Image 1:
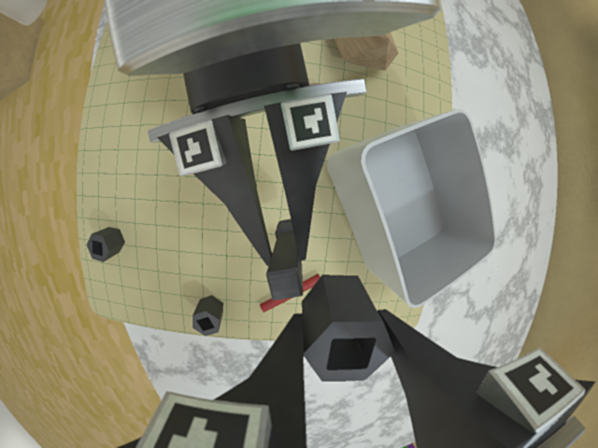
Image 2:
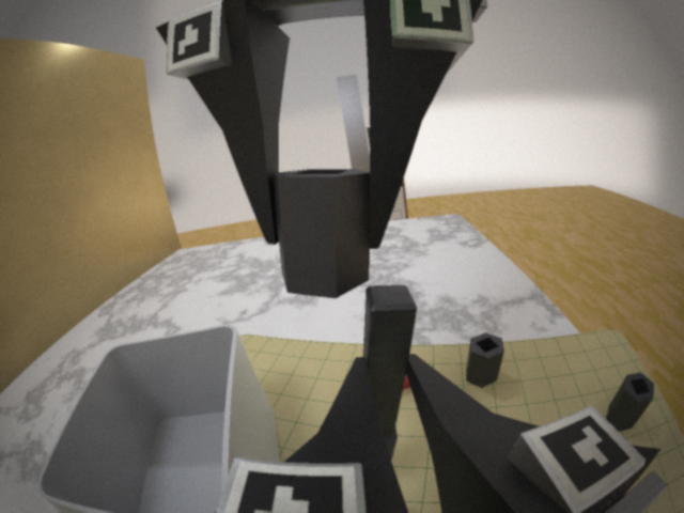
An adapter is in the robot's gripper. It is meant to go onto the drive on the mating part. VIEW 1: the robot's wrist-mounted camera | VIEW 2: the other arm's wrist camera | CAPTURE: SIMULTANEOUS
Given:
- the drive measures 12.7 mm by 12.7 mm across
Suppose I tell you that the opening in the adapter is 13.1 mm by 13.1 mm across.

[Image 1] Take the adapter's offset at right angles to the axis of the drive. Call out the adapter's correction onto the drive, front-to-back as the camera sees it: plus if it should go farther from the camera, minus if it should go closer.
-10 mm
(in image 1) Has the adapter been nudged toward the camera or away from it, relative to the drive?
Away from it
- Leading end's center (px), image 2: x=323, y=277
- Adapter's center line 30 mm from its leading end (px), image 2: x=320, y=178
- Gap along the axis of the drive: 0 mm
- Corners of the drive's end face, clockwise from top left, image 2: x=369, y=285, x=404, y=284, x=413, y=302, x=374, y=304
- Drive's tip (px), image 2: x=390, y=293
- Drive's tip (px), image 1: x=284, y=286
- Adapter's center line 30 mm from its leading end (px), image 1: x=349, y=351
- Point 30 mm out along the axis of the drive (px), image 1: x=279, y=333
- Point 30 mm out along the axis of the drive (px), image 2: x=396, y=183
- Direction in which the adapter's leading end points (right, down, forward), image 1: [0.02, -0.19, 0.98]
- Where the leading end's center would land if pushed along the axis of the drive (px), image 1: x=336, y=301
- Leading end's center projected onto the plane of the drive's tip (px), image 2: x=323, y=277
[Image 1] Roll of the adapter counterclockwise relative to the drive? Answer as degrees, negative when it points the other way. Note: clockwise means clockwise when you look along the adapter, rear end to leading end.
-14
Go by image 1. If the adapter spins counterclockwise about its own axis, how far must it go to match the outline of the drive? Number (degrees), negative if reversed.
+14
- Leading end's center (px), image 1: x=336, y=302
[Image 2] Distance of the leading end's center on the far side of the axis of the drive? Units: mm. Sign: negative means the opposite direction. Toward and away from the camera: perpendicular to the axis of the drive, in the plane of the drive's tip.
+10
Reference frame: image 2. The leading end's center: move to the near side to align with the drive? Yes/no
Yes
